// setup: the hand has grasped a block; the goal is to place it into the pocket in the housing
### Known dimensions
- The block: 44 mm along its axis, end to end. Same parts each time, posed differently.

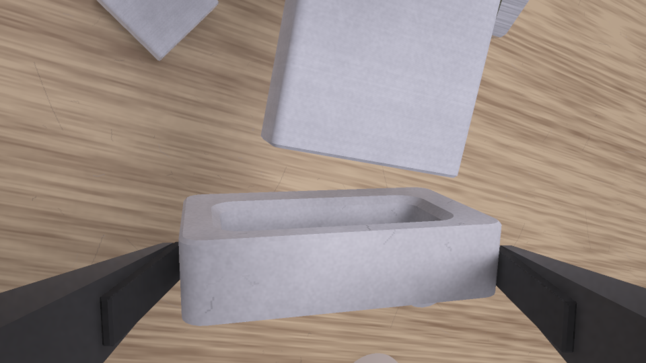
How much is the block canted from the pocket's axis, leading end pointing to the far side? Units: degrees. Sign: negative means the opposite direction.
-3

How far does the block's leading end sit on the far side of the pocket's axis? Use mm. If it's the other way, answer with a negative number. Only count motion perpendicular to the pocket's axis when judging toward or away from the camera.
6

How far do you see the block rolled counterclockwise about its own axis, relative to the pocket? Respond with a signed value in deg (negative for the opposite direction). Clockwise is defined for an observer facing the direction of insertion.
2
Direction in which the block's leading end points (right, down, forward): [-0.20, 0.97, 0.14]

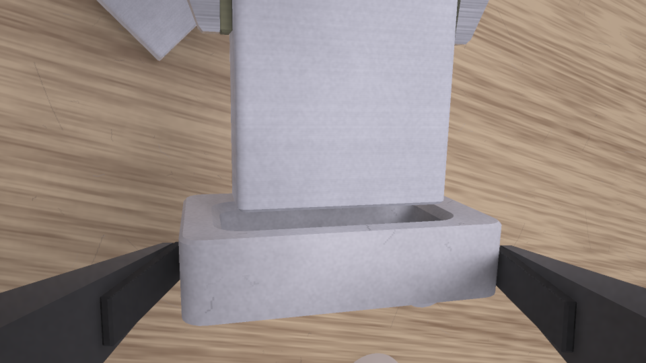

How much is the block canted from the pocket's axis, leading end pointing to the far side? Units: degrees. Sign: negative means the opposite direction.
0

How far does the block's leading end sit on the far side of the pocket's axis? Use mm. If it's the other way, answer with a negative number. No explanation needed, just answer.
-2

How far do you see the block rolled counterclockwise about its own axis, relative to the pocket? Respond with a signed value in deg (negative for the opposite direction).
0
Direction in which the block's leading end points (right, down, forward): [-0.02, 0.98, 0.19]

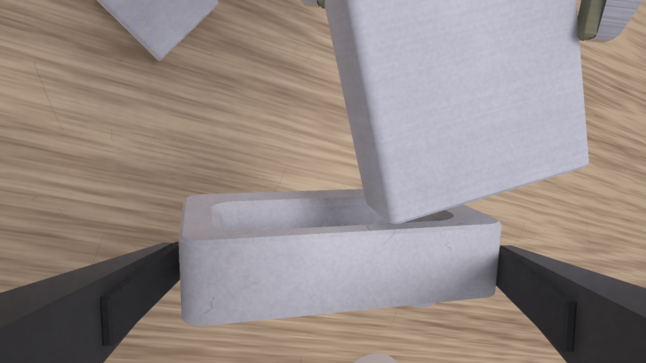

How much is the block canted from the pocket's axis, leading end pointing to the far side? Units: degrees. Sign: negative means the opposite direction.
7

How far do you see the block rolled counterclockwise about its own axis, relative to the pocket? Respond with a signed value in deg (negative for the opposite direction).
-1
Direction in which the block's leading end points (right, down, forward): [0.22, 0.94, 0.26]

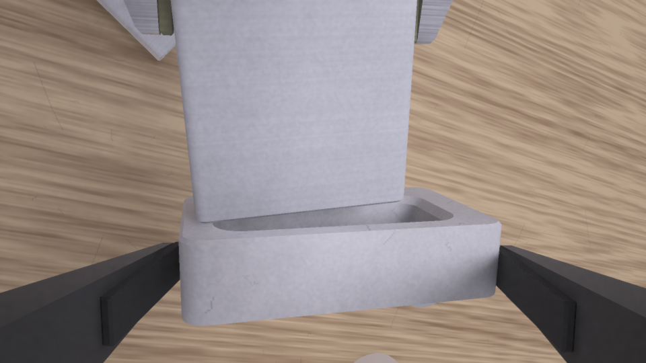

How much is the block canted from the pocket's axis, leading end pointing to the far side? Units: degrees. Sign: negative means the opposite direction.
11

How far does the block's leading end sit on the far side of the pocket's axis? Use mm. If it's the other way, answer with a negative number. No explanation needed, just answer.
0

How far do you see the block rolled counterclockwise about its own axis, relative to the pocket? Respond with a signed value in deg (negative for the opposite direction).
0
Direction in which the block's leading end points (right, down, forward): [0.00, 0.93, 0.38]

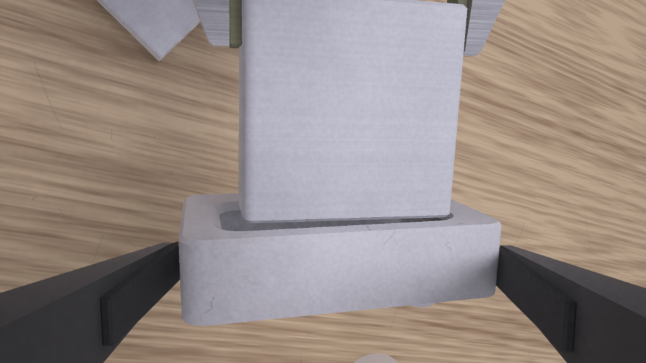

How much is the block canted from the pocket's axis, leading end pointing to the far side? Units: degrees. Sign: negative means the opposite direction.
0

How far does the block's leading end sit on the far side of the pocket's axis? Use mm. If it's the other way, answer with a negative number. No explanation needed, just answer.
-2

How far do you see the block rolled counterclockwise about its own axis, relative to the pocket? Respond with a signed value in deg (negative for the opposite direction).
-1
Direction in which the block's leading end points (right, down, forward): [-0.03, 0.98, 0.18]

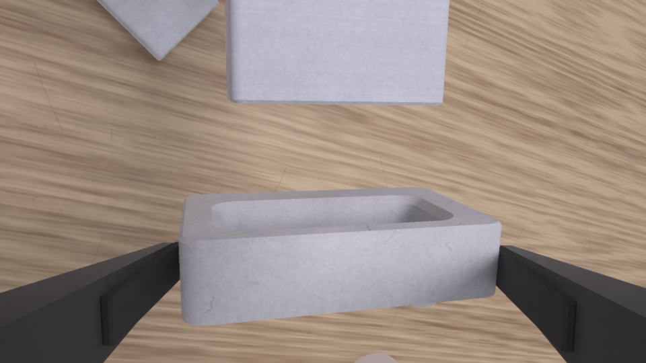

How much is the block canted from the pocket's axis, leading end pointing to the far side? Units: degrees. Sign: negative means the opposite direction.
0

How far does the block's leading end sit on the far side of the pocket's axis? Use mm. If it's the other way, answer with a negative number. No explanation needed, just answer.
0

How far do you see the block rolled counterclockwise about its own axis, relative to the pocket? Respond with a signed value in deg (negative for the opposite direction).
0
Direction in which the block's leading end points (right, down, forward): [-0.02, 0.98, 0.19]

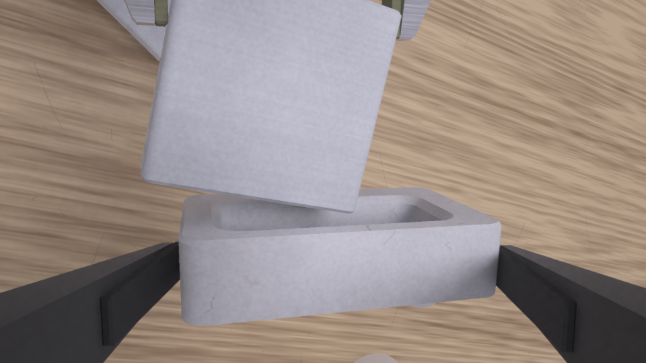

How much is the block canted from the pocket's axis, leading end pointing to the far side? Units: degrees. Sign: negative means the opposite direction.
-3

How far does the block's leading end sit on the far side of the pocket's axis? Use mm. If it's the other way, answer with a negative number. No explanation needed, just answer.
-3

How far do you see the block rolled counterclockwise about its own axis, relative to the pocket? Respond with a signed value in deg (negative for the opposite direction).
7
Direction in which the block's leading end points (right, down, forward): [-0.22, 0.97, 0.12]
